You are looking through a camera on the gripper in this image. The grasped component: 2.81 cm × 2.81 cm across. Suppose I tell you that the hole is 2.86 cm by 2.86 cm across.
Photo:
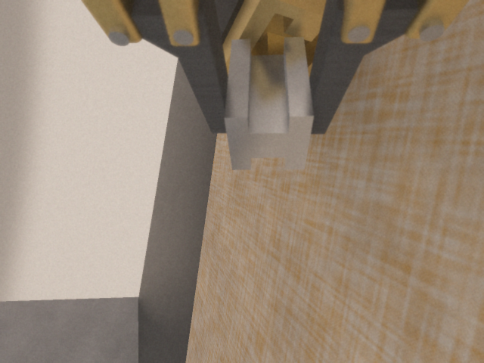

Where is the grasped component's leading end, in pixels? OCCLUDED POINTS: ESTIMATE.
x=267, y=68
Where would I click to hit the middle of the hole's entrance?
x=289, y=48
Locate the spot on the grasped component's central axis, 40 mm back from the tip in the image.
x=268, y=139
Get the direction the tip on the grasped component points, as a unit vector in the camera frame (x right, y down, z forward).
[0.04, -0.83, 0.56]
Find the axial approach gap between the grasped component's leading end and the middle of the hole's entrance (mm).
6.5 mm
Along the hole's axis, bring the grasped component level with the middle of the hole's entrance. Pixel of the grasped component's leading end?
x=266, y=56
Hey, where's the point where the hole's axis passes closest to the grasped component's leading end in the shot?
x=290, y=61
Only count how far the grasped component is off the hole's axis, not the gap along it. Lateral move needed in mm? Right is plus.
9.7 mm
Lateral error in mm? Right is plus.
-9.7 mm
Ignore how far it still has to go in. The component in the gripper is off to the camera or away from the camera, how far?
Away from the camera, 3.2 mm.
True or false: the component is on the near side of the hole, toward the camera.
False
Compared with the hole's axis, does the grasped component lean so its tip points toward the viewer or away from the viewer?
away
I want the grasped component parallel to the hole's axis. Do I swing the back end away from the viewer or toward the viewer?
away
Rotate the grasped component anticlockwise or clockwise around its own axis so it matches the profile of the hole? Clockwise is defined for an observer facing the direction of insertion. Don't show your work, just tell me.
clockwise
